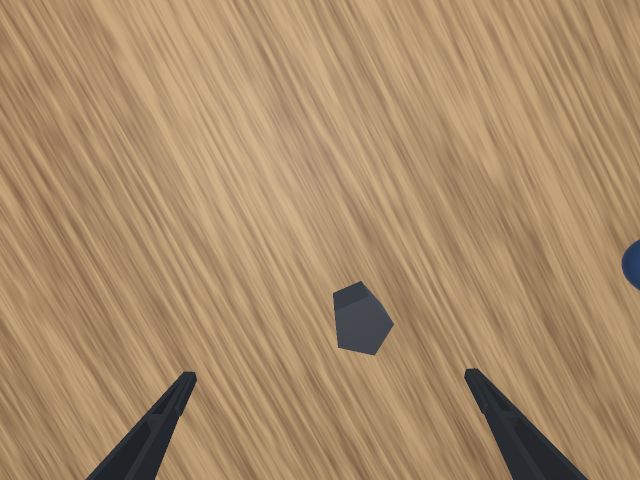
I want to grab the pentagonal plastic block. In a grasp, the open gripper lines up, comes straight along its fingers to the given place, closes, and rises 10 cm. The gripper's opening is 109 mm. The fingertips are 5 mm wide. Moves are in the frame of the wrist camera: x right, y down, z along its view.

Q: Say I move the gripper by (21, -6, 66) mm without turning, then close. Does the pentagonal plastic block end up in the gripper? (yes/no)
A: yes

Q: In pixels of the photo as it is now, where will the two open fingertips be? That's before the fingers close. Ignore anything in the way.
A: (272, 320) and (450, 317)

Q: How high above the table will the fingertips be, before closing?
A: 25 mm
